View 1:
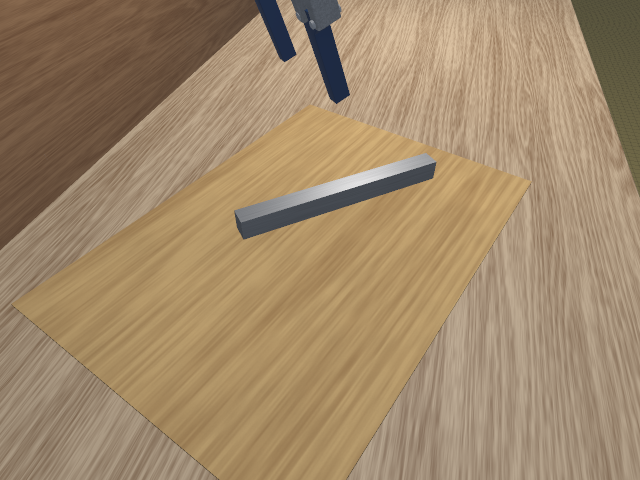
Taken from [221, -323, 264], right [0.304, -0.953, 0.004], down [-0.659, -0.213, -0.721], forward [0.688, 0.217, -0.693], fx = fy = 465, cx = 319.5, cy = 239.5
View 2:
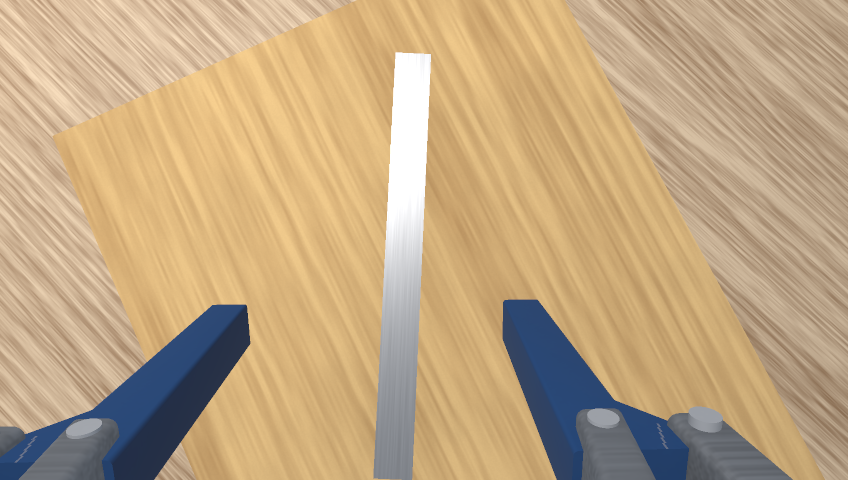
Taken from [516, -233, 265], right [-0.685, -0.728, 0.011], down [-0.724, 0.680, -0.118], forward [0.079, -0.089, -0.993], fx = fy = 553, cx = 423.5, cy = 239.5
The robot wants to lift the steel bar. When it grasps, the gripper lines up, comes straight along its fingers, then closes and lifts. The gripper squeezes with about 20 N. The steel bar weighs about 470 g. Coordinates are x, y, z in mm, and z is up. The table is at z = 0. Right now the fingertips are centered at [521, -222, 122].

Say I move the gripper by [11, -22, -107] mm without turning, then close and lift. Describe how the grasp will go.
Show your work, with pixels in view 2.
Open fingertips: [341, 264] and [484, 262]
Their height above the table: 14 mm
Way in: clear.
The fingers overlap it by 7 mm from their tips.
Width at the pads: 16 mm
Once gripped, the pads press on it head-on.
Weight: about 470 g
Center of mass: [404, 258]
The pads can hold that.
Answer: It's held firmly, and lifts cleanly.

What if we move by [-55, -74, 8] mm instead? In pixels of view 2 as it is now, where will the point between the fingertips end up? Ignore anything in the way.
[745, 279]

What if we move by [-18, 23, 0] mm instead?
[356, 438]

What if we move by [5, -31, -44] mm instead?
[444, 245]

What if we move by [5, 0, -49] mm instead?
[377, 308]

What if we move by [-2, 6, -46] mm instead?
[376, 336]

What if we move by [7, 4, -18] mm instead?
[354, 313]

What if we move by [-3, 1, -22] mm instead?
[387, 331]

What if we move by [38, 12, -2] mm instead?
[243, 247]
